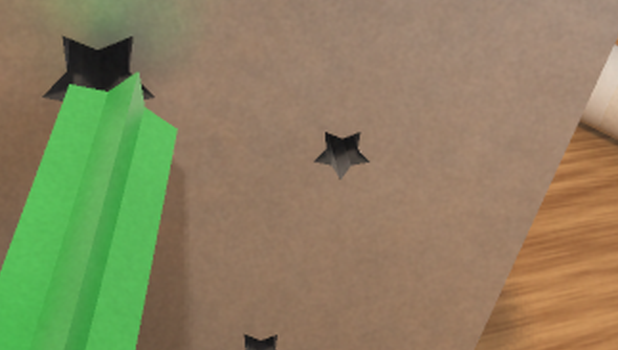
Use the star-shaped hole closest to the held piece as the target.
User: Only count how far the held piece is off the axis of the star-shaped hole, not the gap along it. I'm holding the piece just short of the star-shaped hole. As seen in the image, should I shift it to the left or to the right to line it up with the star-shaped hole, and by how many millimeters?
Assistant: To the left, 2 mm
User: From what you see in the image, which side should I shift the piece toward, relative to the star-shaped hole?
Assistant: The left
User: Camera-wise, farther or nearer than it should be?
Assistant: Farther
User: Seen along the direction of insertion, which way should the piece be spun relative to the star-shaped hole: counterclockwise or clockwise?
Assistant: It should be spun clockwise.
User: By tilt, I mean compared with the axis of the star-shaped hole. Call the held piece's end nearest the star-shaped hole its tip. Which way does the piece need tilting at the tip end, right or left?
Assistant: Left
